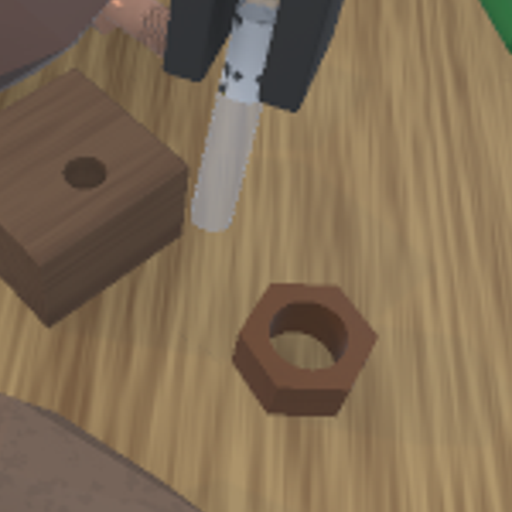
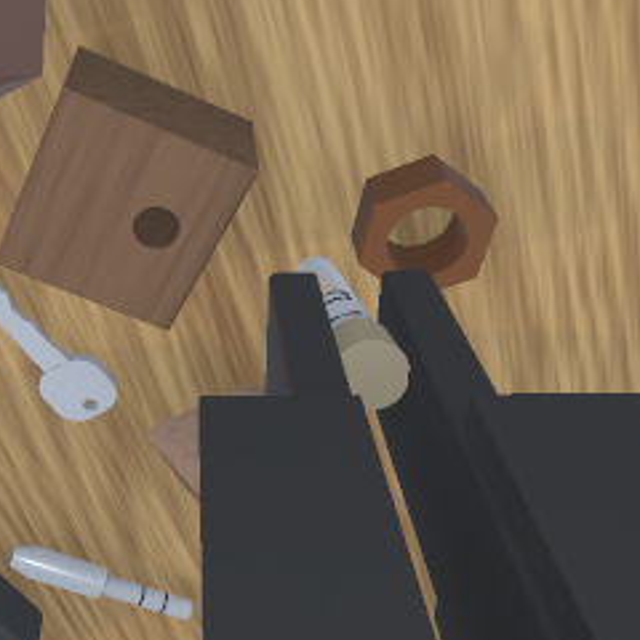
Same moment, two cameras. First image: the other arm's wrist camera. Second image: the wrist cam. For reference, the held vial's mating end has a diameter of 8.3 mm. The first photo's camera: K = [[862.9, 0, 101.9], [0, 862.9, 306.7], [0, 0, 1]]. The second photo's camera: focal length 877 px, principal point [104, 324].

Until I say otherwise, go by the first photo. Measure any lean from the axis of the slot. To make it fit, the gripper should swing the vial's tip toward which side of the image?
Right

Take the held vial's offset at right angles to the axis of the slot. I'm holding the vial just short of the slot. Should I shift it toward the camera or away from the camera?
I should shift it away from the camera.

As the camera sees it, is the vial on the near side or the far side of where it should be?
the near side

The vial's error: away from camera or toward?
Toward the camera.

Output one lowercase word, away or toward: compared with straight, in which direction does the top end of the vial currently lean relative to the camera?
away

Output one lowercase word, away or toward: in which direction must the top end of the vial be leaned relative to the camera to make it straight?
toward

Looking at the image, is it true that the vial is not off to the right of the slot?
No

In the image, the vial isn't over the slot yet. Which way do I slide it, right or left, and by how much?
Left, 27 mm

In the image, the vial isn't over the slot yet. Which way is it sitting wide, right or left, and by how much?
Right, 27 mm
